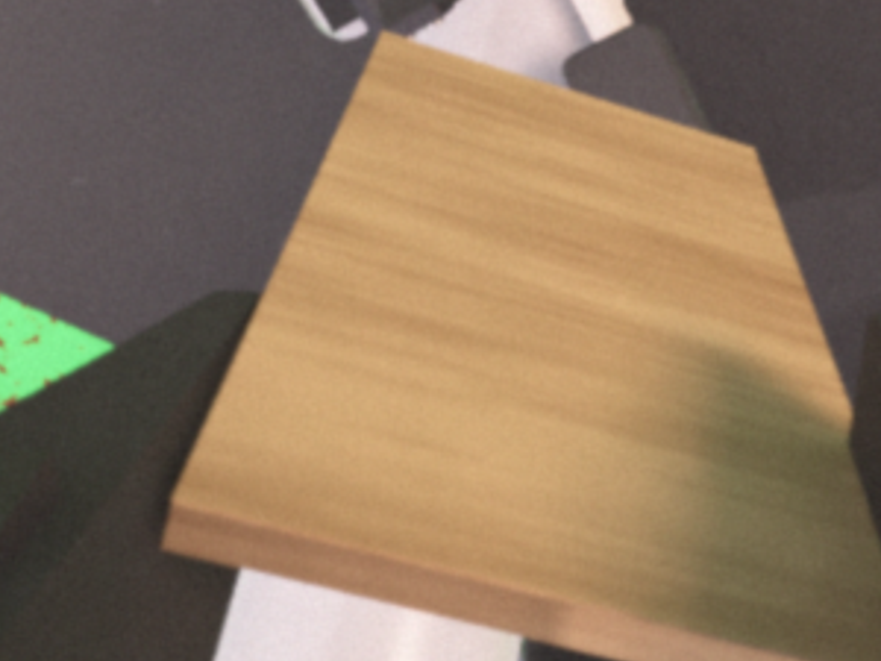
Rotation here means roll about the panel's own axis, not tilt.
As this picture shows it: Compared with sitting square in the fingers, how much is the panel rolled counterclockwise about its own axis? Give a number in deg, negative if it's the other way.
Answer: -18
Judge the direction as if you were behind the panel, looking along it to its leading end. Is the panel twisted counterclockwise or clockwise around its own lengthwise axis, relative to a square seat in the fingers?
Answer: Clockwise
